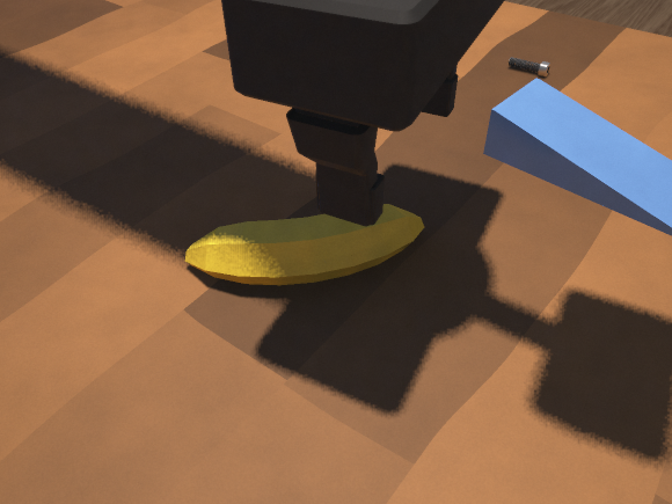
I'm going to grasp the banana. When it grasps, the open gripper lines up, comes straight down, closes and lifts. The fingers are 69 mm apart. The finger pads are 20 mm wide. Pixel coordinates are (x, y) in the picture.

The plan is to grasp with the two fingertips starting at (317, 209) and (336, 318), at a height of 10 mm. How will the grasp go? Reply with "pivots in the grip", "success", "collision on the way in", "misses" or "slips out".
success
